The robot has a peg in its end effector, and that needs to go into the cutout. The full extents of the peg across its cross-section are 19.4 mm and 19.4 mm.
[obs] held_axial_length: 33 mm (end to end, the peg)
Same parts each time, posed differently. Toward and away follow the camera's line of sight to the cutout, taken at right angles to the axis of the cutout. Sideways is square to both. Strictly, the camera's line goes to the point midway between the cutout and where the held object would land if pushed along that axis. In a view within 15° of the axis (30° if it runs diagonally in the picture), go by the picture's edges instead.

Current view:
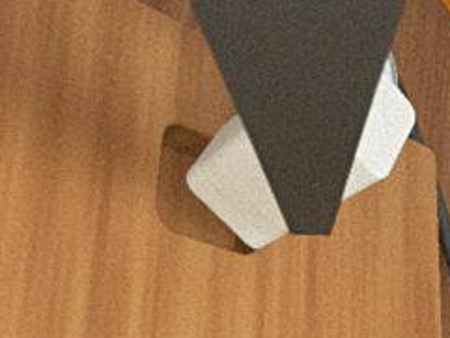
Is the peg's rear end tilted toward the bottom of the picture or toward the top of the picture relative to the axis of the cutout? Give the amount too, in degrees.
0°
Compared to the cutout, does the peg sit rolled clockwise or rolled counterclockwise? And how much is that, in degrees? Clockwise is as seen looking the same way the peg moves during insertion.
Clockwise, 28°
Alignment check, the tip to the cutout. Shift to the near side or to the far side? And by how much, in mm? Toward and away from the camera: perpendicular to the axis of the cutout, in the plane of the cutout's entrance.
Near side, 3.3 mm
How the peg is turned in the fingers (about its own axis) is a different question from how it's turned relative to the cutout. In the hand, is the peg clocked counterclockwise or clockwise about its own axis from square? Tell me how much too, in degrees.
Clockwise, 28°
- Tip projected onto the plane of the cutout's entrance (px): [232, 192]
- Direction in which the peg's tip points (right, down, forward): [-0.64, 0.25, 0.73]

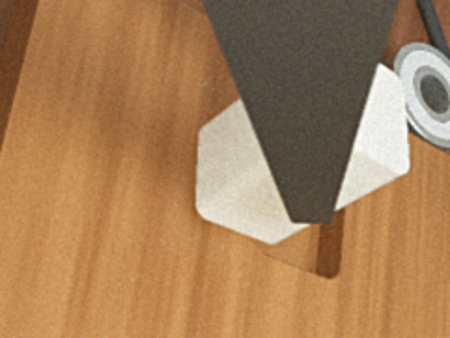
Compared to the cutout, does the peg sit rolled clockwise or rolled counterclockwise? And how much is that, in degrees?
Counterclockwise, 4°
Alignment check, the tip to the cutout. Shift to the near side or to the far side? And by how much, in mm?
Far side, 11.3 mm
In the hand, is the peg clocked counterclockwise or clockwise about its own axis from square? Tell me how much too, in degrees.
0°
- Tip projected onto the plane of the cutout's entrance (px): [236, 188]
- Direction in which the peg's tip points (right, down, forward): [-0.67, 0.25, 0.70]

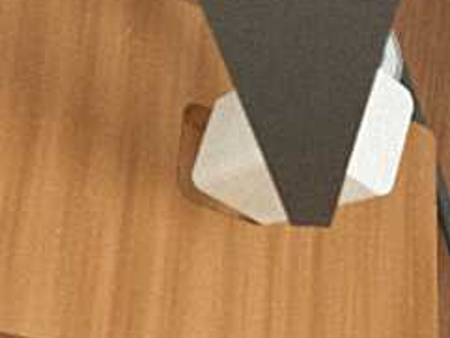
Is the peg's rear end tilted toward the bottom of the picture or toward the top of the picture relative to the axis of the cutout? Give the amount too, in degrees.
Down, 7°
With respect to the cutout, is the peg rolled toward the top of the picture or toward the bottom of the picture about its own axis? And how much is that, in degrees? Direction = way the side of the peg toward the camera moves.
Up, 8°
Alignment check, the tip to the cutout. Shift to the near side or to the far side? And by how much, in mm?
Far side, 6.3 mm
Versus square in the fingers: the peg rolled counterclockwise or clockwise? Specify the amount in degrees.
Clockwise, 8°
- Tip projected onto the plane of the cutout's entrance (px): [214, 183]
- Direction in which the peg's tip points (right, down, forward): [-0.61, 0.03, 0.79]

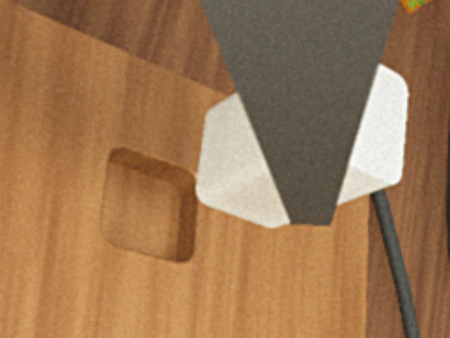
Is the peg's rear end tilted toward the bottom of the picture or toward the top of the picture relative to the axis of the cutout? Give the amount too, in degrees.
Down, 2°
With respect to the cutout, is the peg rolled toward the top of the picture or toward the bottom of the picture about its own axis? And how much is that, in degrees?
Up, 2°
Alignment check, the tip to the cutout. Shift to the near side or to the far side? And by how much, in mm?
Near side, 2.6 mm
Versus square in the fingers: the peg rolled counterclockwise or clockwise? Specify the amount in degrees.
0°
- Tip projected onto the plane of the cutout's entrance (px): [170, 212]
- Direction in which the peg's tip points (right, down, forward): [-0.63, 0.10, 0.77]

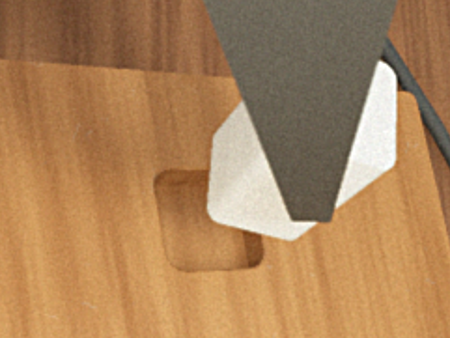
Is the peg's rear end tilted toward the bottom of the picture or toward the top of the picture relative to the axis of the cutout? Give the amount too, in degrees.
0°
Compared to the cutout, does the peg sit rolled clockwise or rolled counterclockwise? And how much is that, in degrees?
Clockwise, 15°
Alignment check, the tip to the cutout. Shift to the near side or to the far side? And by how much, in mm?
Near side, 2.2 mm
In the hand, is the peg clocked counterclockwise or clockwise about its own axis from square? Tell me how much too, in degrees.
0°
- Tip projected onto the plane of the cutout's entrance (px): [223, 217]
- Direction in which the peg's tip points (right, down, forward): [-0.47, 0.23, 0.85]
